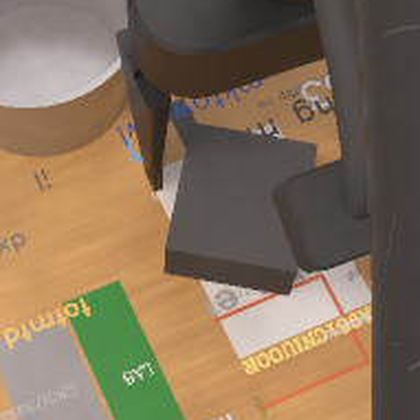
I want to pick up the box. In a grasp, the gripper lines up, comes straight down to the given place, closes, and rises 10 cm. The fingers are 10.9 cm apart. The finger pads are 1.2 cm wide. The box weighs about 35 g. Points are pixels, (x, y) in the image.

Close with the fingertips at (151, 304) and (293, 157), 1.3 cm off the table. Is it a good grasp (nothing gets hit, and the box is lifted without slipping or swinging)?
No.
